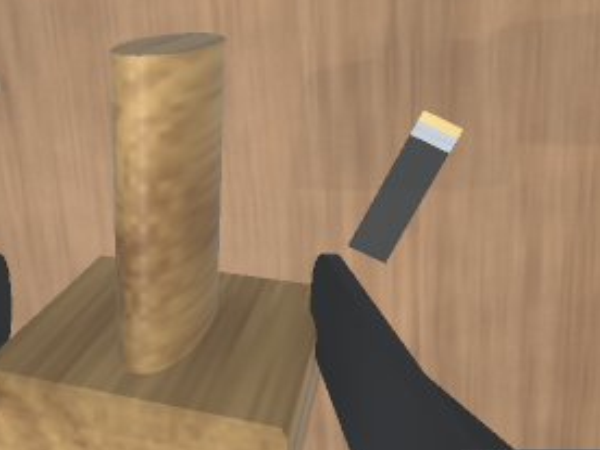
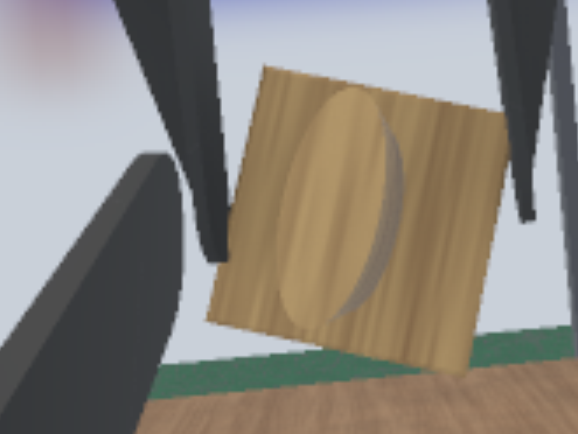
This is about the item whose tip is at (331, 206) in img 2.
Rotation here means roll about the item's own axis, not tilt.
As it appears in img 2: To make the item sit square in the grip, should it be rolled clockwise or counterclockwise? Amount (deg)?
19 degrees counterclockwise
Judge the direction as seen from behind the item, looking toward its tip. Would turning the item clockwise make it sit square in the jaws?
yes
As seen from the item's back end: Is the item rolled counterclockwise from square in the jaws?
yes
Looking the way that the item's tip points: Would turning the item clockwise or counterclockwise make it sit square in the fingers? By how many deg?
19 degrees clockwise
